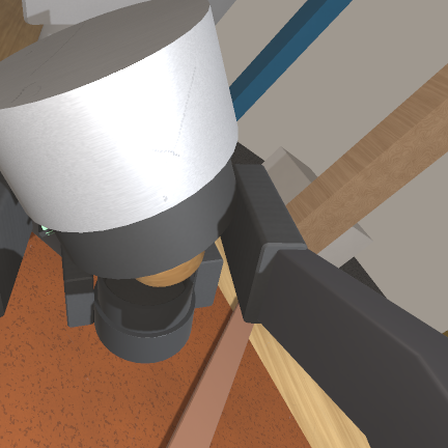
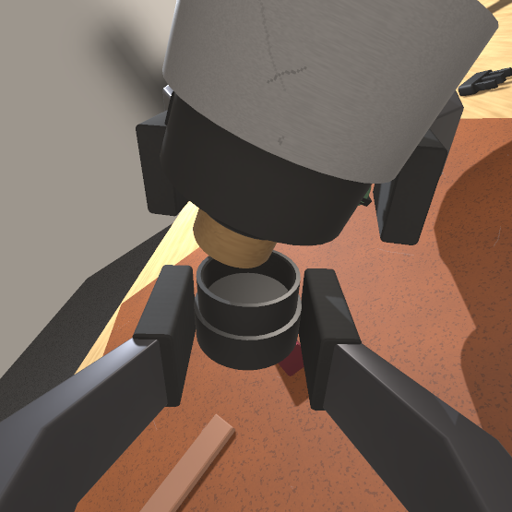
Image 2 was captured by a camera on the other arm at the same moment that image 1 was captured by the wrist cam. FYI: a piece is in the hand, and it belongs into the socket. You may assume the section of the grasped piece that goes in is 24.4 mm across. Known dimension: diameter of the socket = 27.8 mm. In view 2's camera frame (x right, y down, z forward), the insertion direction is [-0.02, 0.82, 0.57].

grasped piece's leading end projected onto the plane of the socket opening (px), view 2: x=231, y=264

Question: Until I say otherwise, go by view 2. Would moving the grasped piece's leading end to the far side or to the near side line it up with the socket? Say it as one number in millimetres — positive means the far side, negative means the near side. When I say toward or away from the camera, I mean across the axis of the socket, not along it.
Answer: -4.0

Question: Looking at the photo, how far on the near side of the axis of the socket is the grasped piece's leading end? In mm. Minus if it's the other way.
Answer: -4.0

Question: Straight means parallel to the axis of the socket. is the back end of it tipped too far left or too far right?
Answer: right

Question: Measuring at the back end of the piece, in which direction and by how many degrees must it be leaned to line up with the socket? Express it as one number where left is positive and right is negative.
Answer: +20°
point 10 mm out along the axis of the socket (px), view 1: x=147, y=246

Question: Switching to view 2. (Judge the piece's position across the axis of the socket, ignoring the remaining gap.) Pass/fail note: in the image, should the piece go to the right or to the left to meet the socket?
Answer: To the right
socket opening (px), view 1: x=145, y=269
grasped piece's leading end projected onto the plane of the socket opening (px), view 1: x=164, y=275
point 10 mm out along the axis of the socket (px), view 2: x=249, y=244
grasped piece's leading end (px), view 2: x=231, y=241
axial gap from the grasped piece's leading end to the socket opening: 8.4 mm

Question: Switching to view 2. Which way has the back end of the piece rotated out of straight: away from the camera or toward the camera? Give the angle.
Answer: Toward the camera, 4°
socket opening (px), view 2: x=248, y=272
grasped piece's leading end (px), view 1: x=166, y=256
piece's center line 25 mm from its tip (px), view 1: x=141, y=193

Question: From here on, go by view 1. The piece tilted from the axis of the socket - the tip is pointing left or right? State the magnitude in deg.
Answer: 20 degrees right

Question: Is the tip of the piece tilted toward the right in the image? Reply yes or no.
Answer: yes

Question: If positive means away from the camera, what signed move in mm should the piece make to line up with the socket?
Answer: +2.1 mm
